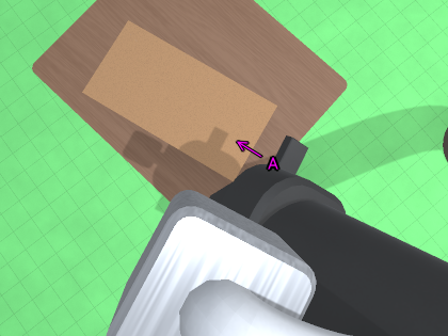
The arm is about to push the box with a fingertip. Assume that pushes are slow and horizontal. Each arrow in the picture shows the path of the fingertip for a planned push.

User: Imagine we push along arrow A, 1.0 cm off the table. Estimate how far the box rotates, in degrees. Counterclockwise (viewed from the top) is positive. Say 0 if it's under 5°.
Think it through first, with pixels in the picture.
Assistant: The push goes from [261, 156] to [237, 142].
In the picture, it goes mostly left.
The center of mass is at [184, 106]. Projected to the push's height, it's at [187, 111].
The push's line passes through the center of mass.
Pushing left, through the center of mass, slides it with almost no turn.
Answer: 0
